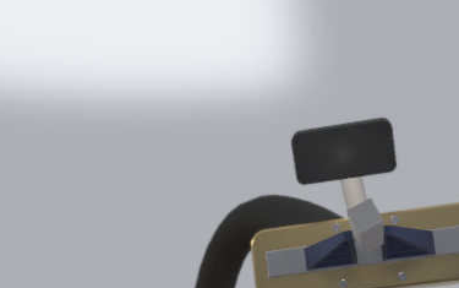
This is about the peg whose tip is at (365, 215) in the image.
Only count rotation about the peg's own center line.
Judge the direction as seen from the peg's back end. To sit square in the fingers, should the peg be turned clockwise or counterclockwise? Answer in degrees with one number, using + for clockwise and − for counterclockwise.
-21
